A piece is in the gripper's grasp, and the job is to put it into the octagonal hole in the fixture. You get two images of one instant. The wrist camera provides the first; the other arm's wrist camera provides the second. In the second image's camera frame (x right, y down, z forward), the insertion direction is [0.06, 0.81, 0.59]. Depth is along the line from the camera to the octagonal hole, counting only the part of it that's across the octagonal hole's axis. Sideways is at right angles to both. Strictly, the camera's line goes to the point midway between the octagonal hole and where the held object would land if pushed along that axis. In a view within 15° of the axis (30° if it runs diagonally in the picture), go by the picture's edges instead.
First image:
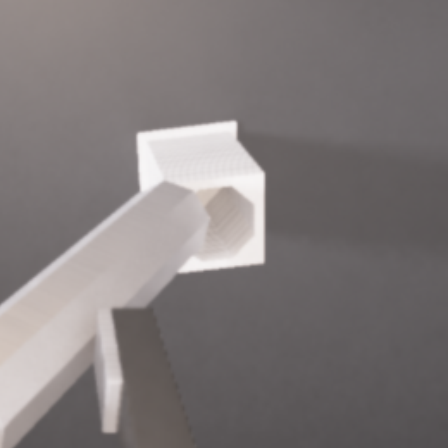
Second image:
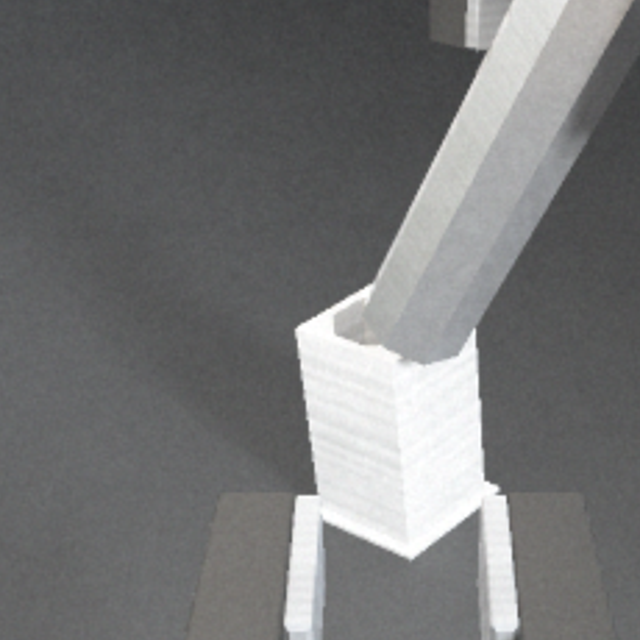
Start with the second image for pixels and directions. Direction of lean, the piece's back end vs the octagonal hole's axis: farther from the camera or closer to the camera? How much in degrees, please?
22° closer
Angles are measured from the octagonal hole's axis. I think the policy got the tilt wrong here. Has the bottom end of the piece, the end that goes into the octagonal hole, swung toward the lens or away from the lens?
away
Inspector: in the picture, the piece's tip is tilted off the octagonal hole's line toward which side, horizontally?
Left
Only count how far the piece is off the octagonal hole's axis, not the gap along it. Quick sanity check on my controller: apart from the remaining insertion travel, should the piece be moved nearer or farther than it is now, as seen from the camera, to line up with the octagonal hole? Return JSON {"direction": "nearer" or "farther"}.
{"direction": "farther"}
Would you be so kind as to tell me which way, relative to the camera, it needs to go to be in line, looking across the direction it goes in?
Away from the camera
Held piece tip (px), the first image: (170, 219)
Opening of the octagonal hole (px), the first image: (215, 224)
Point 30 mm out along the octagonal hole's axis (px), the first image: (245, 277)
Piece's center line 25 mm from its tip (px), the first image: (122, 264)
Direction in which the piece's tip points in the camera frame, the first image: [0.51, -0.46, 0.72]
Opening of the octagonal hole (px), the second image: (385, 319)
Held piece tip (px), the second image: (414, 320)
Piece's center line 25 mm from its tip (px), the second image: (470, 218)
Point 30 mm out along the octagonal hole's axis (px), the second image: (369, 155)
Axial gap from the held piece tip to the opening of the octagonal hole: 5.0 mm
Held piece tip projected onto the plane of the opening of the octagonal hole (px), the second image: (417, 347)
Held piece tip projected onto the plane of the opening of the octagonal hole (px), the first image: (167, 211)
